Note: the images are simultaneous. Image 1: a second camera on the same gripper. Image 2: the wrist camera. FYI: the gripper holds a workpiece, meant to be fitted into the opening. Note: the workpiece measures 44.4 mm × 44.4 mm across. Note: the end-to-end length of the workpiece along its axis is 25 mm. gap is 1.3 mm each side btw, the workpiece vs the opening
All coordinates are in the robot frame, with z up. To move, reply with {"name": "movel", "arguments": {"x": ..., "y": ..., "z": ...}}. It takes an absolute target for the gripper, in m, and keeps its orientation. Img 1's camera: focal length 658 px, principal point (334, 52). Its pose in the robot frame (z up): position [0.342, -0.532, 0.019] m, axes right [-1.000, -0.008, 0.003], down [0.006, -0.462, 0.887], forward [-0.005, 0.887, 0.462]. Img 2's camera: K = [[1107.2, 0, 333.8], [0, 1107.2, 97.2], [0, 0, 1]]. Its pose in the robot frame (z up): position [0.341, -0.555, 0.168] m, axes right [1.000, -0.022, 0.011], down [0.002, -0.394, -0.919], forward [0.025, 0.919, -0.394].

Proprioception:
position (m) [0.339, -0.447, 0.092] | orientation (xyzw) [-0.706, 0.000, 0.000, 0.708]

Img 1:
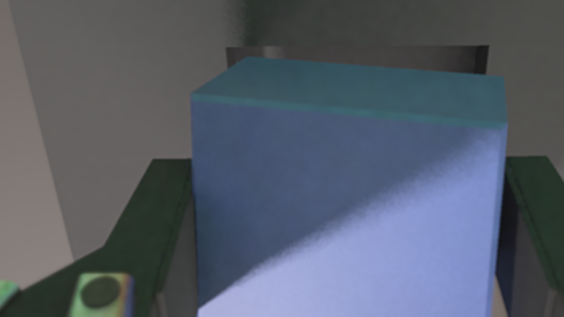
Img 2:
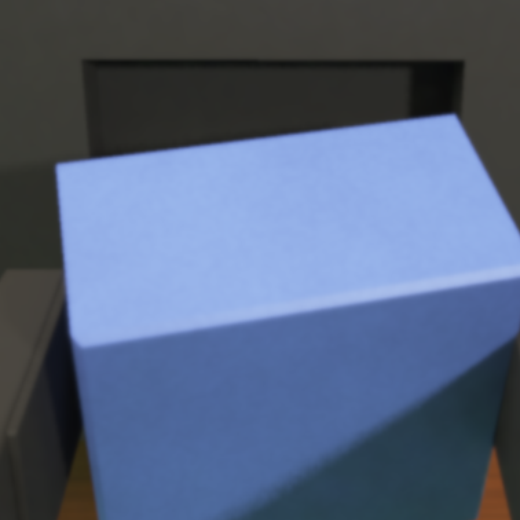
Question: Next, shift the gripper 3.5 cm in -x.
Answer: {"name": "movel", "arguments": {"x": 0.304, "y": -0.447, "z": 0.092}}

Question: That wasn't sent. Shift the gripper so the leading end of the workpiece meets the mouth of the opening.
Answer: {"name": "movel", "arguments": {"x": 0.341, "y": -0.437, "z": 0.093}}
